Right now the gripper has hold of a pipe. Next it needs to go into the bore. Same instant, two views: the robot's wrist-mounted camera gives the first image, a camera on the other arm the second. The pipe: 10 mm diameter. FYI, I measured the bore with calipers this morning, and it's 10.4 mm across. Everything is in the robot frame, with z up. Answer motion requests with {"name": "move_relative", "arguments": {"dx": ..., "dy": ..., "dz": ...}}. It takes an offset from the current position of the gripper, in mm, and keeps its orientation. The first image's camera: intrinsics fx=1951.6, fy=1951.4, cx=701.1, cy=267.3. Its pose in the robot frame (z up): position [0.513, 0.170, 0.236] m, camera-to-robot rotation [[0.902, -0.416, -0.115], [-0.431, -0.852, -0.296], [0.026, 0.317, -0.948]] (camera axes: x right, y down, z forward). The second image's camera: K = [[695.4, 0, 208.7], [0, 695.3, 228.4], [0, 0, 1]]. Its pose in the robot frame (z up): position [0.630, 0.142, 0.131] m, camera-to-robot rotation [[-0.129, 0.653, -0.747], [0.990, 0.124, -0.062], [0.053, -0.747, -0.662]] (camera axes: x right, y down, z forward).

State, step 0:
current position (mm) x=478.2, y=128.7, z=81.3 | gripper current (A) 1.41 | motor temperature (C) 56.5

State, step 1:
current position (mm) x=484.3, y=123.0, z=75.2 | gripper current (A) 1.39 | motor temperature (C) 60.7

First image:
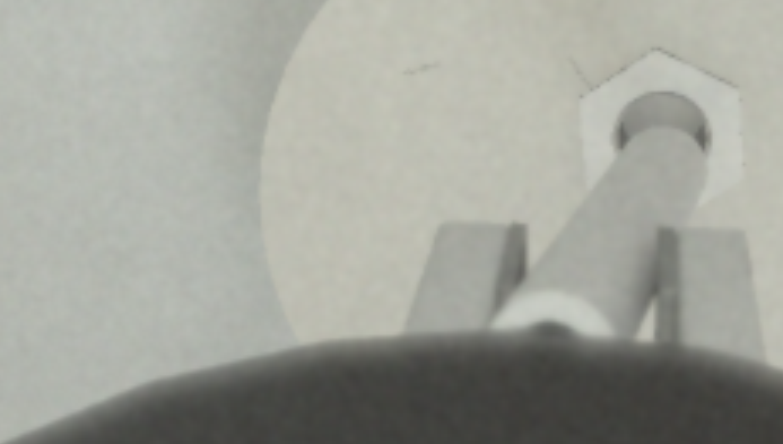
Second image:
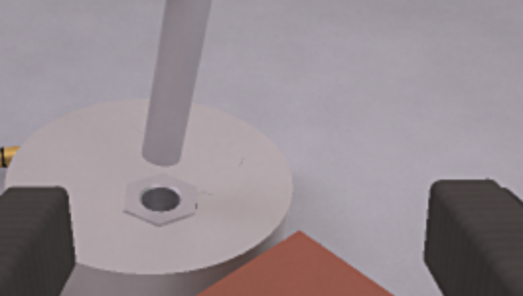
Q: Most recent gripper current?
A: 1.39 A
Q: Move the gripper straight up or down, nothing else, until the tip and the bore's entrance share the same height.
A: {"name": "move_relative", "arguments": {"dx": 0.0, "dy": 0.0, "dz": -13.8}}
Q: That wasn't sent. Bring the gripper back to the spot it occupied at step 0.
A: {"name": "move_relative", "arguments": {"dx": -6.1, "dy": 5.7, "dz": 6.1}}
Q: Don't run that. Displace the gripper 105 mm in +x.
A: {"name": "move_relative", "arguments": {"dx": 105.0, "dy": 0.0, "dz": 0.0}}
